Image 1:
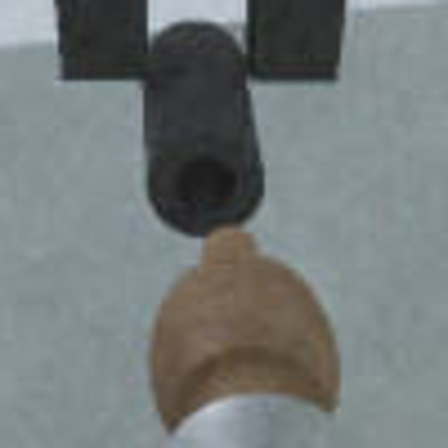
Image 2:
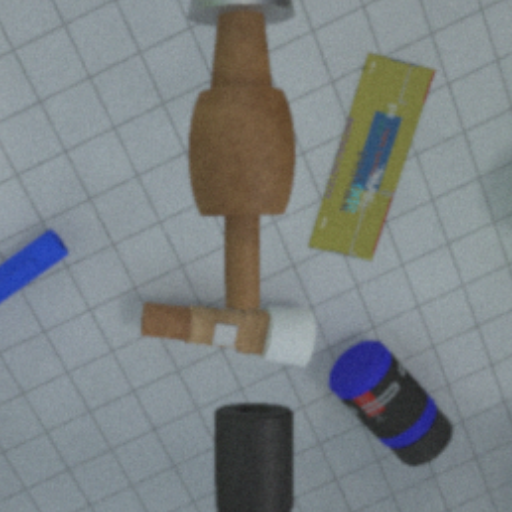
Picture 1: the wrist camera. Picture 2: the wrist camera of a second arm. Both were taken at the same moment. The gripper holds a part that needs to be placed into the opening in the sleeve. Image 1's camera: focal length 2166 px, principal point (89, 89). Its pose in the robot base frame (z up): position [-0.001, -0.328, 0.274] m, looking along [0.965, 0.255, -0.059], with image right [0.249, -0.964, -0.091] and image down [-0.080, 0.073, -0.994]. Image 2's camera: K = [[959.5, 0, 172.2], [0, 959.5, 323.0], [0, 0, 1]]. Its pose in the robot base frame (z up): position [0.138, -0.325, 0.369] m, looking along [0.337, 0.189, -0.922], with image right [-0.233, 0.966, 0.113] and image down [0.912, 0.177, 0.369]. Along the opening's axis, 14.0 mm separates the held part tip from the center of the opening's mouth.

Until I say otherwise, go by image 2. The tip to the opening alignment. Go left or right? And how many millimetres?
right, 1.5 mm
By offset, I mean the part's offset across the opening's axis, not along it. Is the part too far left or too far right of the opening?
left
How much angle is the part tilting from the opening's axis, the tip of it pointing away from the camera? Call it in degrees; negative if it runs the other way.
0
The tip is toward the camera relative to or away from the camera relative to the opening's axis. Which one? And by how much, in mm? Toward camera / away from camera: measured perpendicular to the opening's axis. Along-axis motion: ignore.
away, 0.1 mm
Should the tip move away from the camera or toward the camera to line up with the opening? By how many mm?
toward, 0.1 mm
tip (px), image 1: (229, 251)
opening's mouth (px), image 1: (205, 185)
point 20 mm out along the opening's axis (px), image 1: (215, 278)
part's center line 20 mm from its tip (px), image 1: (242, 359)
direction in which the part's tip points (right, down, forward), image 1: [0.01, -0.34, 0.94]
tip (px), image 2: (242, 307)
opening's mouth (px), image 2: (253, 409)
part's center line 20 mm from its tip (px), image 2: (241, 159)
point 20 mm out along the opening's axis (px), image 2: (253, 263)
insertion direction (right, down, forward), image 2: [0.01, 1.00, 0.09]
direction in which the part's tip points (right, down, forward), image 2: [0.01, 1.00, 0.09]
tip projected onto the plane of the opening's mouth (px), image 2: (243, 409)
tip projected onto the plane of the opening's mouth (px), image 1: (221, 188)
